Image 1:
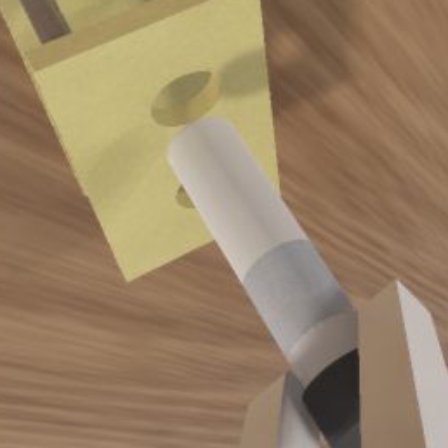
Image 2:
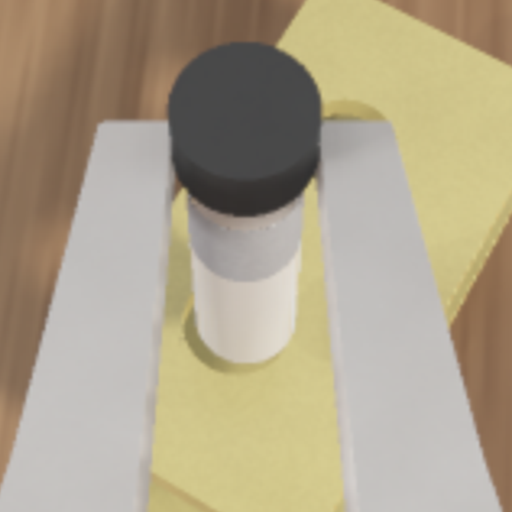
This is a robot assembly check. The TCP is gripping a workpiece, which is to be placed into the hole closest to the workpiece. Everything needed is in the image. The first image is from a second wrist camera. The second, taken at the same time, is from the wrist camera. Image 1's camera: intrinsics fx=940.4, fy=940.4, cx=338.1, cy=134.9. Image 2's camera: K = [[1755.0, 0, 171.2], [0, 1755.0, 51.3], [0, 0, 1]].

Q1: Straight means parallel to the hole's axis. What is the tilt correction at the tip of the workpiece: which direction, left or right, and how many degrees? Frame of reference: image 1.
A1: Right, 2°

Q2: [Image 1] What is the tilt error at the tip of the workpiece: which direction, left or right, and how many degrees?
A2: Left, 2°

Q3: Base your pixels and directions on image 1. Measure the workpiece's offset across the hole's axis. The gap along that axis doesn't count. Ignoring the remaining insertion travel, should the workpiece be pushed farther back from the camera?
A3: Yes.

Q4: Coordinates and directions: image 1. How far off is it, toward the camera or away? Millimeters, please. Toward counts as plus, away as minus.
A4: +2.6 mm

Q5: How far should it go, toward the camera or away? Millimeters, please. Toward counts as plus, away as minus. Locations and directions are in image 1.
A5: -2.6 mm

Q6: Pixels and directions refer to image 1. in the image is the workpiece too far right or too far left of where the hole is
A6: too far left

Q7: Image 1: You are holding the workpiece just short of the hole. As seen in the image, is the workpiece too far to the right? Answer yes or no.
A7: No
